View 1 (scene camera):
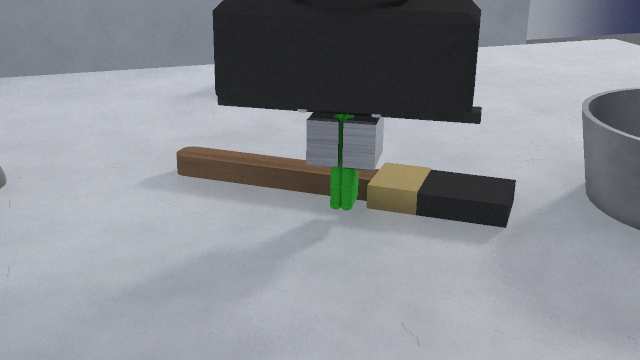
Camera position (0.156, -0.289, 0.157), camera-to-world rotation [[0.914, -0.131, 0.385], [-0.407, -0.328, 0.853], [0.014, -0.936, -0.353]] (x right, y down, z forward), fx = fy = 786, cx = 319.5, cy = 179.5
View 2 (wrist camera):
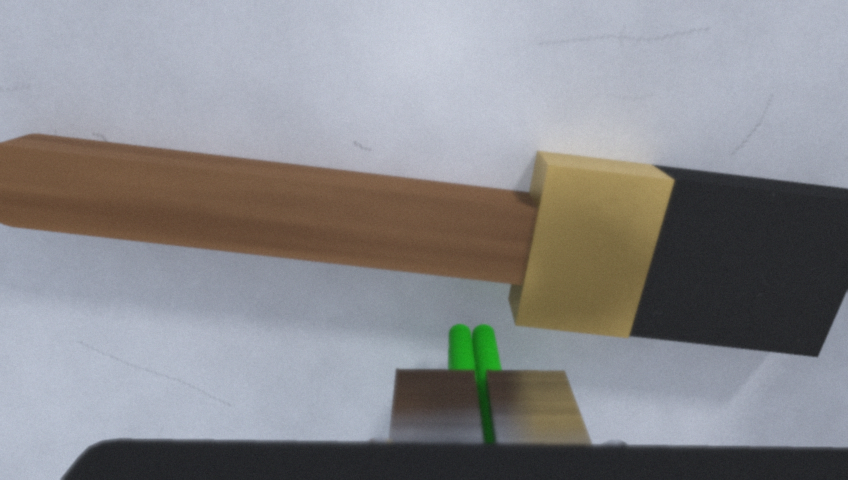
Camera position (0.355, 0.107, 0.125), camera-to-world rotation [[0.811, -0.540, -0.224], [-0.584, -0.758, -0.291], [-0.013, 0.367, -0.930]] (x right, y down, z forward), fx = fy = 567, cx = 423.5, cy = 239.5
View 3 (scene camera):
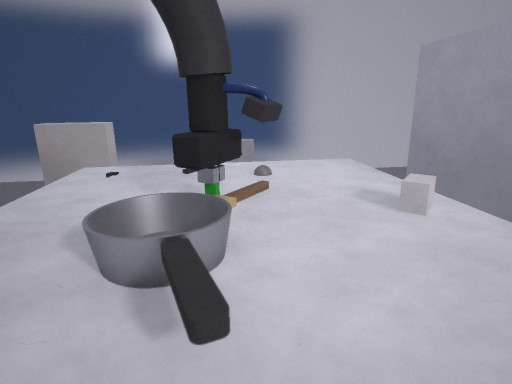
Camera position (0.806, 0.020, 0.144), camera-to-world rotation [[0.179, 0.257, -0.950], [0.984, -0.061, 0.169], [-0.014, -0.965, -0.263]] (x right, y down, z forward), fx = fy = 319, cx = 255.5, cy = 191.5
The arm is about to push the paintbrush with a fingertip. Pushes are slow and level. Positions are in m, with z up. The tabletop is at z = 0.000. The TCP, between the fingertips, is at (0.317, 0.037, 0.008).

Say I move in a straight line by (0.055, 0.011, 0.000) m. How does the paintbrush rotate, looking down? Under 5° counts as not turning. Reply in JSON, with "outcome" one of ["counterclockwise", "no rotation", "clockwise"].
{"outcome": "counterclockwise"}

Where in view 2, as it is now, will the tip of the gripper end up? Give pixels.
(652, 205)

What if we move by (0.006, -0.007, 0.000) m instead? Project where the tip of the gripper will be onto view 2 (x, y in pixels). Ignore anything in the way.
(508, 372)
